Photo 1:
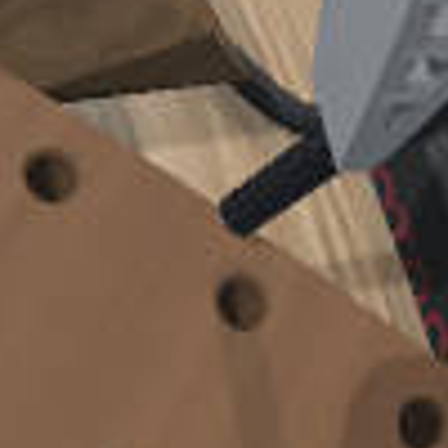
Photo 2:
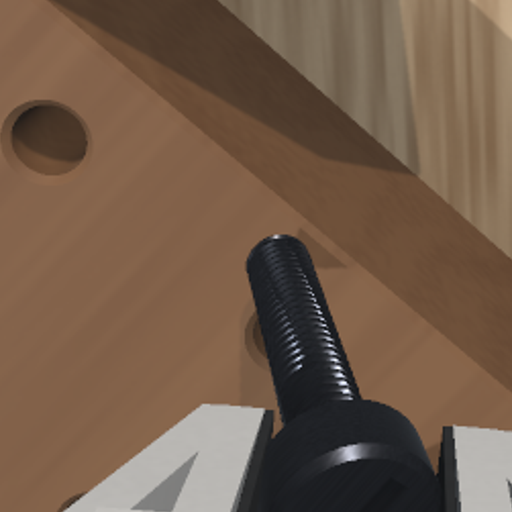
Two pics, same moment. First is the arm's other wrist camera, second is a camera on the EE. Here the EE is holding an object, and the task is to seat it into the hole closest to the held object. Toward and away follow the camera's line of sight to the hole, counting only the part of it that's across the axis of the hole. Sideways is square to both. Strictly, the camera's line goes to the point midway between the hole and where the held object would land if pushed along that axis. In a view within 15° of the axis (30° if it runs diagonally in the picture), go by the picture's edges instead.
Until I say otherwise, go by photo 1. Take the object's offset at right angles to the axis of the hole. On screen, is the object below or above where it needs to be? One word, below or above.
above
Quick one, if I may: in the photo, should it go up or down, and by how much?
Down, 8.4 mm
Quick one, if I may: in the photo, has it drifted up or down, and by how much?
Up, 8.4 mm
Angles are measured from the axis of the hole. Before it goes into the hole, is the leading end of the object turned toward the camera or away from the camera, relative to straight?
toward
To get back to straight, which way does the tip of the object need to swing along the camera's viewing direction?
Away from the camera
